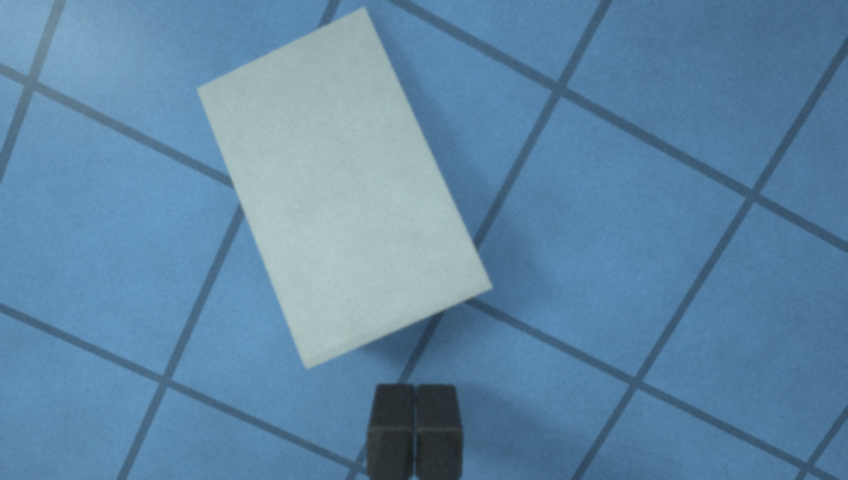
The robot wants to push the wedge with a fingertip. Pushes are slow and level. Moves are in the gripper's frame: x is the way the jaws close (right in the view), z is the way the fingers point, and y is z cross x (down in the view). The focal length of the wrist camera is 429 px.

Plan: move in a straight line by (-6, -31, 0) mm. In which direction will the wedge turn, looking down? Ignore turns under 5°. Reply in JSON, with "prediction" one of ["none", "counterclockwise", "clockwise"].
{"prediction": "none"}

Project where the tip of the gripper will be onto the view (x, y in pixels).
(390, 281)

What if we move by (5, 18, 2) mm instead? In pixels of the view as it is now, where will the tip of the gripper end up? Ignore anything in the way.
(435, 465)

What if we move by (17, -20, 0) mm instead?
(489, 330)
